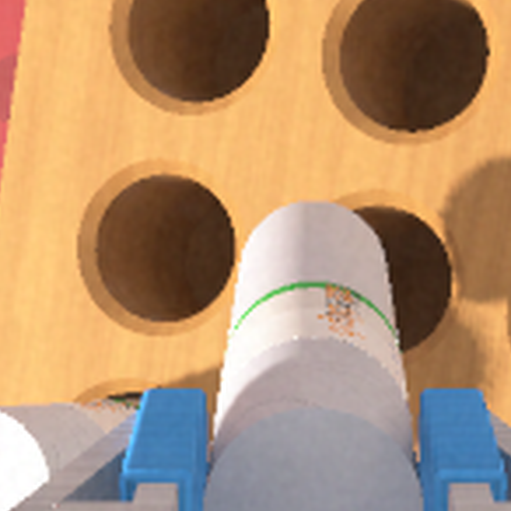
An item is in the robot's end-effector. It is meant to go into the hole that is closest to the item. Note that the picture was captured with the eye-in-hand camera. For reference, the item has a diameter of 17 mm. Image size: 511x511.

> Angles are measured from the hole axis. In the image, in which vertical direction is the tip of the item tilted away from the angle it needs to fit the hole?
Up

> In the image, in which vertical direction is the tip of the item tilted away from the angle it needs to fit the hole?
Up

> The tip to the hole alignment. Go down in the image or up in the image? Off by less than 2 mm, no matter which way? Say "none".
none

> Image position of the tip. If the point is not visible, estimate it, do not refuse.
(313, 271)

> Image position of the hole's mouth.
(374, 281)

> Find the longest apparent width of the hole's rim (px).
153

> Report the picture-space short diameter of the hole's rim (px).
148

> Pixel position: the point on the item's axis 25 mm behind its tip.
(313, 321)

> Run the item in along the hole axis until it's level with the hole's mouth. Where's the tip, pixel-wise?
(354, 278)

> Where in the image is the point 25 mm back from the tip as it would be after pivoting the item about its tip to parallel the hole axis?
(253, 260)
